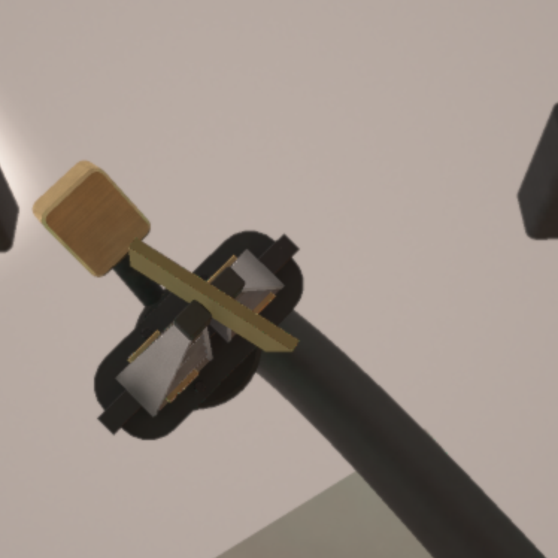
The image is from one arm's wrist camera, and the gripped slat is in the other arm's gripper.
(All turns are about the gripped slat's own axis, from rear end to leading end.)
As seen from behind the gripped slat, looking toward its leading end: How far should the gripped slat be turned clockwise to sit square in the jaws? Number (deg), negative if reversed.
-13
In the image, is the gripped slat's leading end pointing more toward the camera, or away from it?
toward
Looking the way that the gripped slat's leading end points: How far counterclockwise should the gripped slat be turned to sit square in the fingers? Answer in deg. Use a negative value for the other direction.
13
